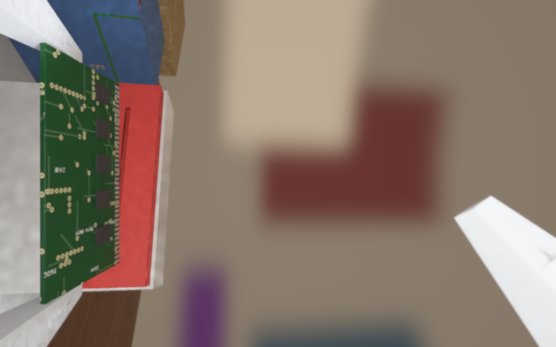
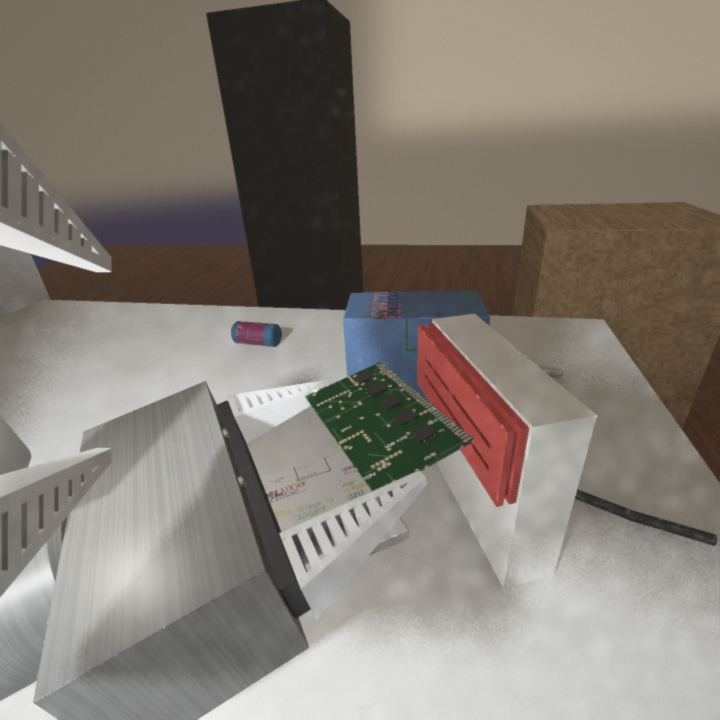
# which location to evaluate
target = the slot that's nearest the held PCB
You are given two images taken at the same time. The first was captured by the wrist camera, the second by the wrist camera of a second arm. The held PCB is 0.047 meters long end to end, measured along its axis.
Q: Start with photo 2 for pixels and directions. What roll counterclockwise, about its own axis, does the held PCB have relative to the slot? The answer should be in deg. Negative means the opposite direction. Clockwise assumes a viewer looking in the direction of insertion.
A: 0
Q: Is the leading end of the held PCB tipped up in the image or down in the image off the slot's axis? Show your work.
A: Leading end at [420, 395]
30 mm back along its center line: [366, 422]
If it were straight, that would be at [359, 404]
The difference has a component of 17.9 px down in the image
At about 2.15 px/mm, that's 17.9 / 2.15 = 8.3 mm
Its back end leans asin(8.3 / 30) = 16° that way, so its leading end points up in the image
So: up
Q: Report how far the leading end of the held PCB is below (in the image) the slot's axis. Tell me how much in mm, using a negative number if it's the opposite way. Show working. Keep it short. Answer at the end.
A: Leading end at [420, 395], slot at [452, 396]
Gap along the axis ≈ 16.8 mm
Pushed straight in, it lands at [453, 389]
Its miss has a component of 6.0 px up in the image
Scale that way ≈ 2.04 px/mm
Offset = 6.0 / 2.04 = 2.9 mm
So: -2.9
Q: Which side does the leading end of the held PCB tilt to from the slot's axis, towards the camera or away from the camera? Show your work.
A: If it were straight, the held PCB would be seen about 74° from end-on
It's seen about 68° from end-on
Its back end leans 74 - 68 = 6° towards the camera, so its leading end points away from the camera
So: away
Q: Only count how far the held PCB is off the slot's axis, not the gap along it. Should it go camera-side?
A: No.
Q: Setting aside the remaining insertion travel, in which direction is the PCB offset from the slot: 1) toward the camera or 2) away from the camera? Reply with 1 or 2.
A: 1
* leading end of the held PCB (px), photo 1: [117, 173]
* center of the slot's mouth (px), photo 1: [120, 182]
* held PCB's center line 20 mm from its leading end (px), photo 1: [92, 173]
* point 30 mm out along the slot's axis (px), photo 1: [98, 165]
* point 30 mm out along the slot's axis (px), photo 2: [394, 405]
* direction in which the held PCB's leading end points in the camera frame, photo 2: [0.88, -0.39, 0.28]
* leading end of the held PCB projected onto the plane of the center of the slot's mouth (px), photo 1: [128, 182]
